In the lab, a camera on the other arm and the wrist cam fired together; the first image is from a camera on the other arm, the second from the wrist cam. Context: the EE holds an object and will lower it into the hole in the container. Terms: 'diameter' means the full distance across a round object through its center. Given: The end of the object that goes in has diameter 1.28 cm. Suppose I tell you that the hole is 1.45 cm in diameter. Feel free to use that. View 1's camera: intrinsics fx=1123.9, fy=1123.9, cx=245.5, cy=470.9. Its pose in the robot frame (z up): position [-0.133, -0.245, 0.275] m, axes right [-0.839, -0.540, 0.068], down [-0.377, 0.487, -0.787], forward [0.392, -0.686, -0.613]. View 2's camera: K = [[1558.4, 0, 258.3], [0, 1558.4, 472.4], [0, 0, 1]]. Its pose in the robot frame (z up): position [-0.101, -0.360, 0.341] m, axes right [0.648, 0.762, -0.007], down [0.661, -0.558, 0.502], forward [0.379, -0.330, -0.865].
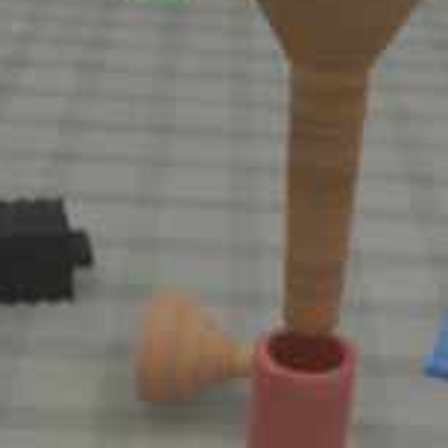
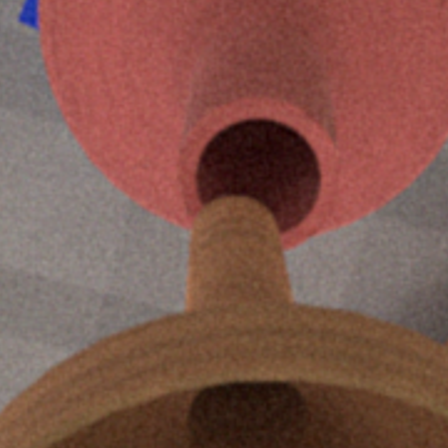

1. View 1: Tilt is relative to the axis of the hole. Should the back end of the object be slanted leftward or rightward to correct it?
It should be slanted rightward.

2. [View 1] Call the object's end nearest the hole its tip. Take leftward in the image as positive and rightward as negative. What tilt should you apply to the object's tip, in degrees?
2.0°

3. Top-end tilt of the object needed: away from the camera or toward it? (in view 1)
The top end needs tilting 2.0° away from the camera.

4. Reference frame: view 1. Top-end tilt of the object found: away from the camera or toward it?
The top end is tilted 2.0° toward the camera.

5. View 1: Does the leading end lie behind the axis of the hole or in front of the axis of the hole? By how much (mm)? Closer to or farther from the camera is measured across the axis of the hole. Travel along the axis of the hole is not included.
behind, 6.7 mm

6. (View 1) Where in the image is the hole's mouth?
[306, 351]

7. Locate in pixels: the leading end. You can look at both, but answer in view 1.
[310, 320]

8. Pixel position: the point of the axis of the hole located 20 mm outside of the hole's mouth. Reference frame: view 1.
[318, 250]

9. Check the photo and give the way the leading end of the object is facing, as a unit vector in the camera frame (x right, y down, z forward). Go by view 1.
[-0.03, 0.77, 0.64]

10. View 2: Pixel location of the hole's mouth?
[258, 179]

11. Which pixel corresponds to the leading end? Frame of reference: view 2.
[234, 238]

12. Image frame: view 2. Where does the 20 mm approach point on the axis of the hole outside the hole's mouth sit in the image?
[257, 245]

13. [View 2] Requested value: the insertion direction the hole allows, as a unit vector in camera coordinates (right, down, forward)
[0.01, -0.50, 0.86]

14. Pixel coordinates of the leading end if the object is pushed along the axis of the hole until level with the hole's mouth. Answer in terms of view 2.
[235, 230]

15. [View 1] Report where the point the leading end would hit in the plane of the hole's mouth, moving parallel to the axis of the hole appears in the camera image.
[309, 332]
